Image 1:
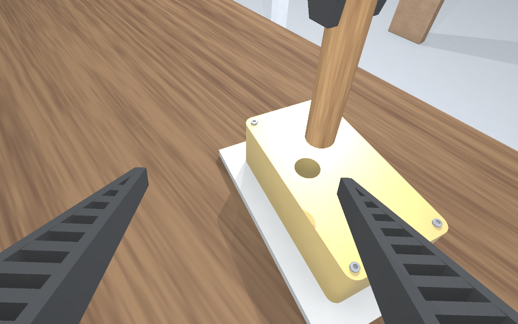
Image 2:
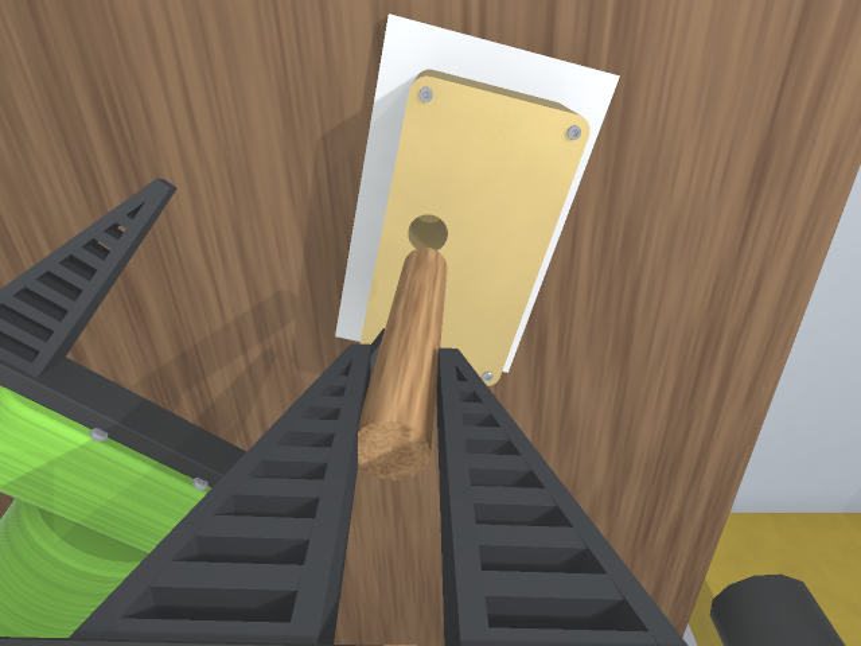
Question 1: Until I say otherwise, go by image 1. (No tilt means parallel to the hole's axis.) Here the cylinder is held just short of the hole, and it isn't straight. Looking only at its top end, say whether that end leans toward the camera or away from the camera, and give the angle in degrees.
Toward the camera, 2.1°
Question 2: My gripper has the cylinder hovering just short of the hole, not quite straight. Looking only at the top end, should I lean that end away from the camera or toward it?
Away from the camera.
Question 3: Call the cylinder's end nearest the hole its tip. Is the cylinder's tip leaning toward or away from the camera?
It's leaning away from the camera.
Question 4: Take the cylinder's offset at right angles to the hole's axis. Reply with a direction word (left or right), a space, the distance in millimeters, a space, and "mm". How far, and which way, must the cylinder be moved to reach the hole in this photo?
left 2 mm
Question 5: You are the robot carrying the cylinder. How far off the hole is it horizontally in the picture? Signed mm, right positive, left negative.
+2 mm
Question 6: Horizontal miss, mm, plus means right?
2 mm
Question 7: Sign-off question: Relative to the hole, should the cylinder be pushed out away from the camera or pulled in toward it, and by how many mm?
Out away from the camera, 2 mm
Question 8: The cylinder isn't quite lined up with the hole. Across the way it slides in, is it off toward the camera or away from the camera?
toward
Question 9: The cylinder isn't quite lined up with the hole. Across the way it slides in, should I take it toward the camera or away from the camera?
away
